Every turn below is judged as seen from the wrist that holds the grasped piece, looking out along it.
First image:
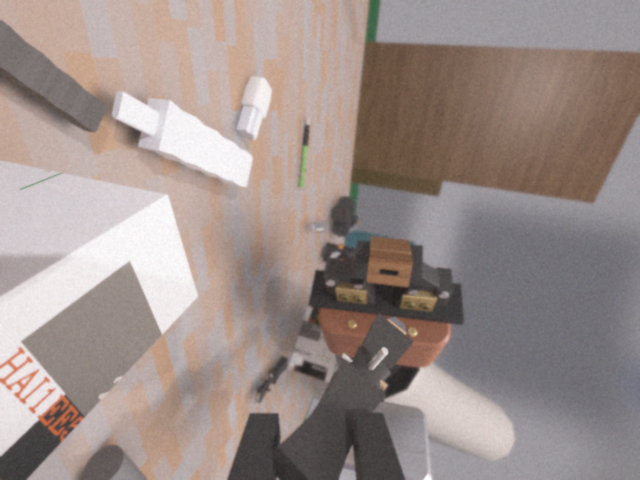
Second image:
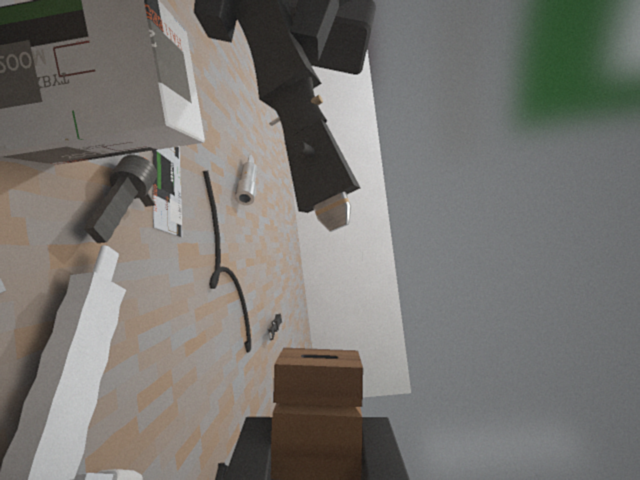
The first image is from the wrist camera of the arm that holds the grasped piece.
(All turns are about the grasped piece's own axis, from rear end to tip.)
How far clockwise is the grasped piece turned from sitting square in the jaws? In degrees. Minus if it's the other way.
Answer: 28
